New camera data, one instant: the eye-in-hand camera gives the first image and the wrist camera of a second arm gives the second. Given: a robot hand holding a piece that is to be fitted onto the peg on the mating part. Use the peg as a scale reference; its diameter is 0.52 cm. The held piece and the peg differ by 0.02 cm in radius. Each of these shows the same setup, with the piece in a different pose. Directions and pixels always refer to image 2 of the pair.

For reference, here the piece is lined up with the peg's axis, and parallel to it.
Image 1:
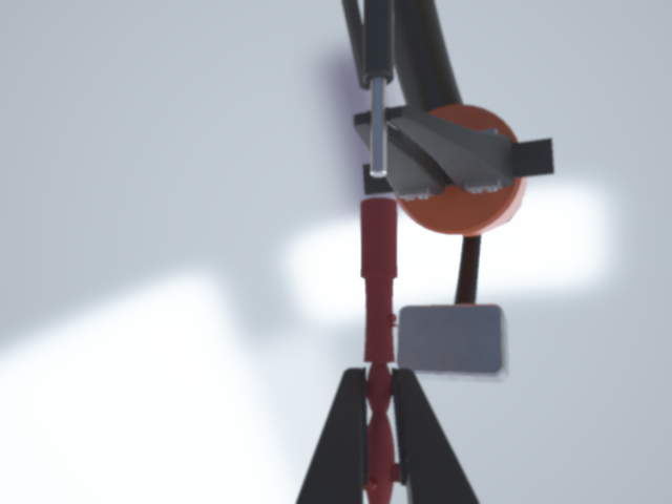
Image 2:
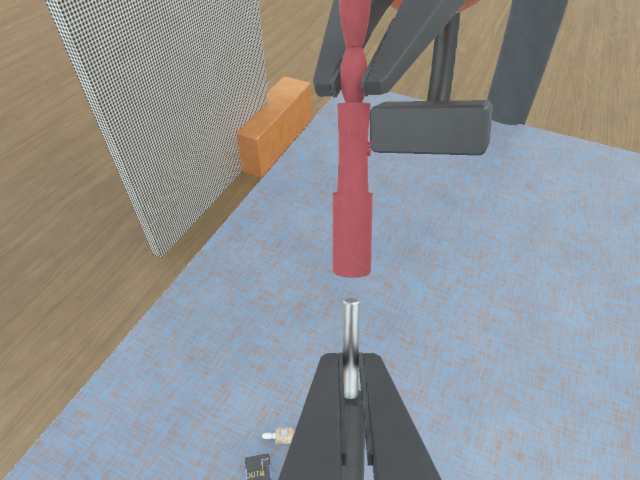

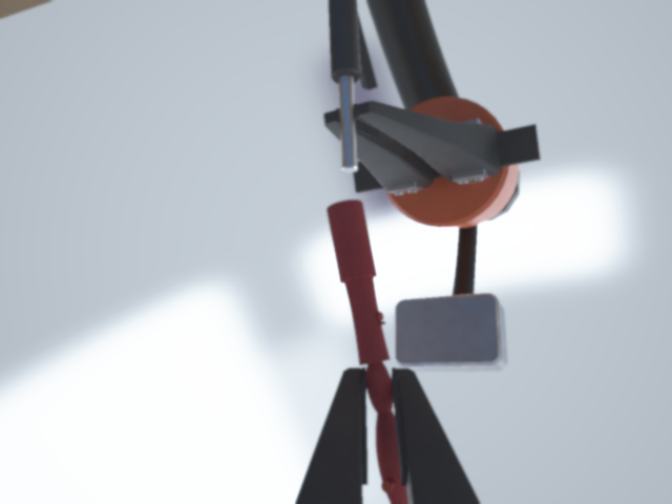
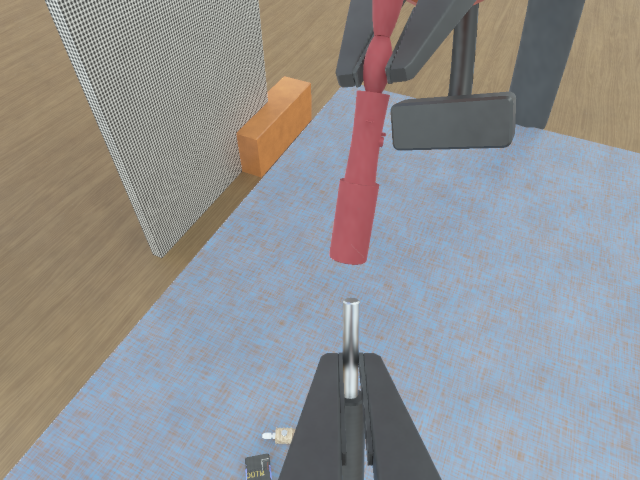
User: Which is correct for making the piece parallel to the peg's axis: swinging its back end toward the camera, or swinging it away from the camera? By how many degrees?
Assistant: 3 deg away
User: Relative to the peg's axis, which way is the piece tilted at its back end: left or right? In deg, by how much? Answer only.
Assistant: 8 deg right
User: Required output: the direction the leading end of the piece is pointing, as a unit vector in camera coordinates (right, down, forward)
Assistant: [-0.13, 0.95, 0.28]
